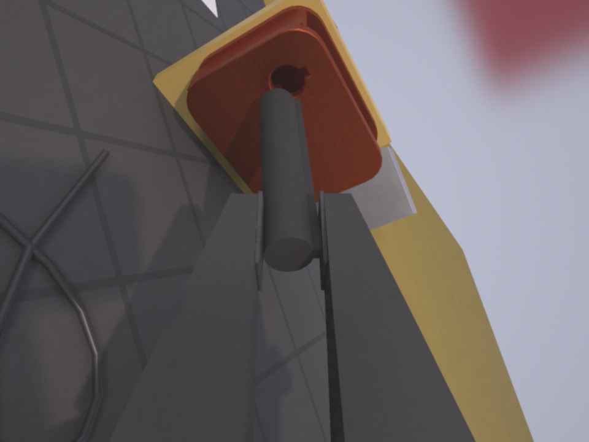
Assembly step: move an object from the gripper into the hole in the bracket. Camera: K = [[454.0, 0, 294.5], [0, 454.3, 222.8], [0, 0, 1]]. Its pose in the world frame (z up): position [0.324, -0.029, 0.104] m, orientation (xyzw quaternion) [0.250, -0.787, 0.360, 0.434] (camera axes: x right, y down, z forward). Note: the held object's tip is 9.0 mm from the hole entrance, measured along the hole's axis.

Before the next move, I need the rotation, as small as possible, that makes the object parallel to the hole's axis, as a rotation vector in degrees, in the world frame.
[-4, 0, -4]

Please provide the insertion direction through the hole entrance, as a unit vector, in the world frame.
[0.08, -1.00, 0.00]

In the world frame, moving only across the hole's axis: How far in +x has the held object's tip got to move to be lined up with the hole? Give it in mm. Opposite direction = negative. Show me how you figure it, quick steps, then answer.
Move right ≈ 2.5 mm, along [-0.61, -0.05, 0.79]
Move away from the camera ≈ -4.5 mm, along [-0.78, -0.07, -0.62]
x: 2.5 × -0.61 + -4.5 × -0.78 = 2.0 mm
Answer: +2.0

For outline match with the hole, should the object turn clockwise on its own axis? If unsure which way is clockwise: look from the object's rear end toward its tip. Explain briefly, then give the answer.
Across its tip, its midline runs from (257, 104) to (297, 103)
Matched to the hole, that would run from (260, 113) to (294, 94)
So it's rolled about 30° clockwise
Answer: No

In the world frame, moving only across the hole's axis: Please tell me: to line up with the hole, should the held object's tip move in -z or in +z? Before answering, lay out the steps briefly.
Move right ≈ 2.5 mm, along [-0.61, -0.05, 0.79]
Move away from the camera ≈ -4.5 mm, along [-0.78, -0.07, -0.62]
z: 2.5 × 0.79 + -4.5 × -0.62 = 4.8 mm
Answer: +z

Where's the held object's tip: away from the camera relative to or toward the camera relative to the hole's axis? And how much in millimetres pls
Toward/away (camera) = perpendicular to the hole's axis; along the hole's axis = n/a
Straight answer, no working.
Away, 4.5 mm

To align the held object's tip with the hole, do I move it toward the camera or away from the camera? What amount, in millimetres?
Toward, 4.5 mm

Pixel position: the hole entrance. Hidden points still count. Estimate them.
(287, 82)

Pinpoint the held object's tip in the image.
(277, 104)

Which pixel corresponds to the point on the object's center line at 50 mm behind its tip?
(284, 193)

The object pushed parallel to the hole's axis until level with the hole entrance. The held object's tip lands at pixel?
(279, 92)

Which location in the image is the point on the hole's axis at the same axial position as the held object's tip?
(286, 93)

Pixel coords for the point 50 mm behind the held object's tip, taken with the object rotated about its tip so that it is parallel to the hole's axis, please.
(265, 189)

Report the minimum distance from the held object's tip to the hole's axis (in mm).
5.2 mm

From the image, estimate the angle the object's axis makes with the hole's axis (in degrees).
6°
